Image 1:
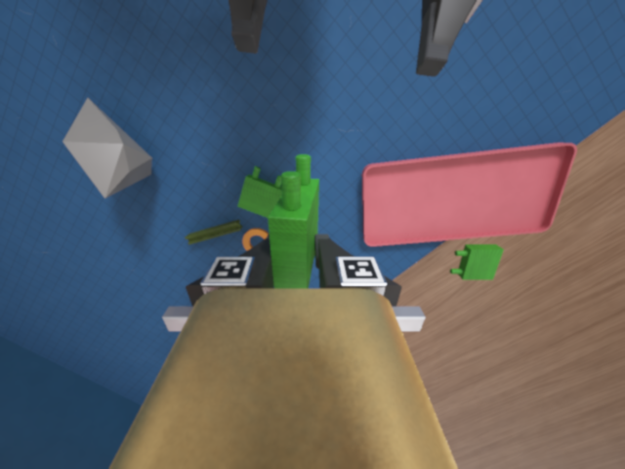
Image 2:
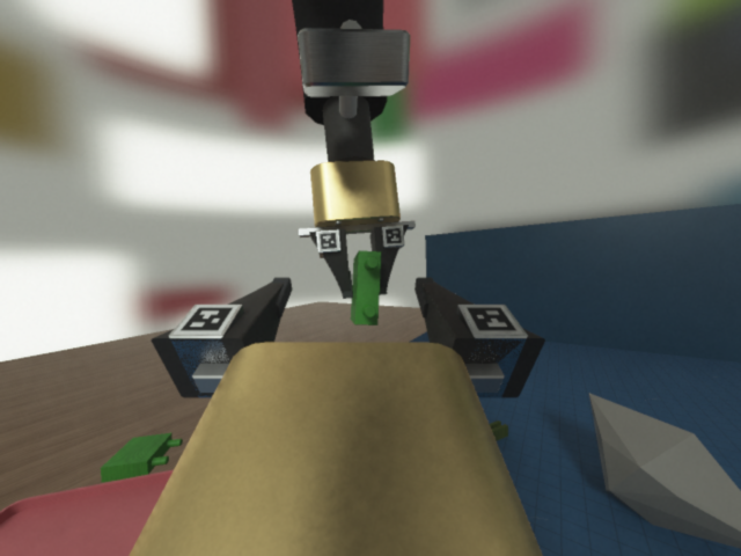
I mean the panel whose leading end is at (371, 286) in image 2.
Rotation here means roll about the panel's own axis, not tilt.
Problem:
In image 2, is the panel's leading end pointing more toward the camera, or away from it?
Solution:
toward
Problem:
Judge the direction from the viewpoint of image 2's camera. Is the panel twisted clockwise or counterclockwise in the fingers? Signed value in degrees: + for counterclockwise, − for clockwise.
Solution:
-9
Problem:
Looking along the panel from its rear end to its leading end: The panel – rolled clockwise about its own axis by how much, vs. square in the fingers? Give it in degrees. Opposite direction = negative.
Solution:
-9
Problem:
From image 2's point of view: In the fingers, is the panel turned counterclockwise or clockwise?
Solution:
clockwise
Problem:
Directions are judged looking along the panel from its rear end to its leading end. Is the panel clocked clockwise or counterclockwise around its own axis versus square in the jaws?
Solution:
counterclockwise
